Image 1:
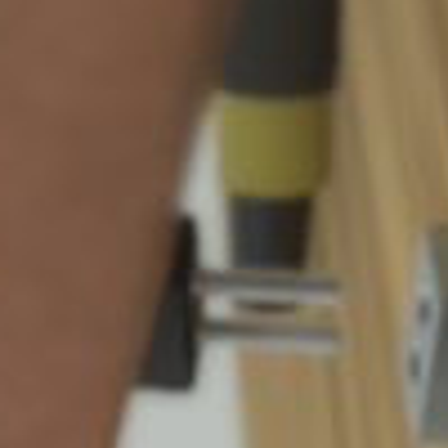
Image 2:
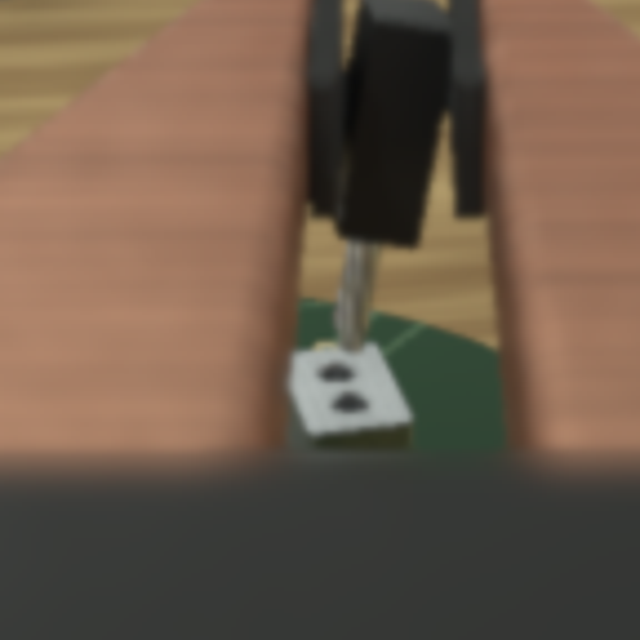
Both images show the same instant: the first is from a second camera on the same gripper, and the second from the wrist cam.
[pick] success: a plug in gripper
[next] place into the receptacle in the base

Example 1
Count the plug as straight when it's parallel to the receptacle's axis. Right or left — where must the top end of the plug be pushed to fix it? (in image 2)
It must be pushed to the left.

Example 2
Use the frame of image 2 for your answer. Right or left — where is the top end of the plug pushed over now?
It is pushed over to the right.

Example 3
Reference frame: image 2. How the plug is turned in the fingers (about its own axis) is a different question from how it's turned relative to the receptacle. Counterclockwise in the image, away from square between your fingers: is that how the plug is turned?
Yes

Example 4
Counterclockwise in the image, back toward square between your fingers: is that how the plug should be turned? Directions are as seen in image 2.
No

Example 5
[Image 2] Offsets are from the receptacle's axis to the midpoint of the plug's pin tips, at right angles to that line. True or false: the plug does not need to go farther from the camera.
False

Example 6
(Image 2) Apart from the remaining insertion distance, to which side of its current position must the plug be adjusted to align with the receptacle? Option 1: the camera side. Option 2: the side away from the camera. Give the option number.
2

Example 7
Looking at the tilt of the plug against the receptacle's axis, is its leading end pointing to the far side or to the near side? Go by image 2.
Near side

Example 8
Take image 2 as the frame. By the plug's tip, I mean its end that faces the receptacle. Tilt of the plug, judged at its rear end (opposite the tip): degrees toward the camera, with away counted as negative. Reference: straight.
-8°

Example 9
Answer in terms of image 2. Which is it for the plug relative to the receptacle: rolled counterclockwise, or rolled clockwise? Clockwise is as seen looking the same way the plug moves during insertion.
Clockwise

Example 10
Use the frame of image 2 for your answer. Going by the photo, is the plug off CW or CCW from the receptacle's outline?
It's off 7° CW.
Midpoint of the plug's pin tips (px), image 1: (339, 314)
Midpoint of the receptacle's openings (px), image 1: (419, 337)
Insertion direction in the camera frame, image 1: [1.00, -0.02, 0.00]
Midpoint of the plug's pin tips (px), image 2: (347, 337)
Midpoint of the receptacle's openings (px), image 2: (343, 387)
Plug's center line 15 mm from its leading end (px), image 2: (396, 75)
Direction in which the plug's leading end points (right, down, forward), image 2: [-0.18, 0.97, 0.18]
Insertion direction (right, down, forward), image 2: [0.00, 0.95, 0.32]
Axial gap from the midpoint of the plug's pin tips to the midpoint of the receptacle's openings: 3.9 mm
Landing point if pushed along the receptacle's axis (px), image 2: (347, 401)
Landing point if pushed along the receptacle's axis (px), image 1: (423, 313)

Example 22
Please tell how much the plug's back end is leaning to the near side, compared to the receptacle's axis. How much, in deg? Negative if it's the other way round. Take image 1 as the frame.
-12

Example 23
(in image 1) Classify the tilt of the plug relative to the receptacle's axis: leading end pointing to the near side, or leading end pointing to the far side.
Near side

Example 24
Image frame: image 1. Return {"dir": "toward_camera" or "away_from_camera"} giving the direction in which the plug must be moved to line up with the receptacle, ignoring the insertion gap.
{"dir": "away_from_camera"}

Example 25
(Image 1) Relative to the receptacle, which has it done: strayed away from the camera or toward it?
toward
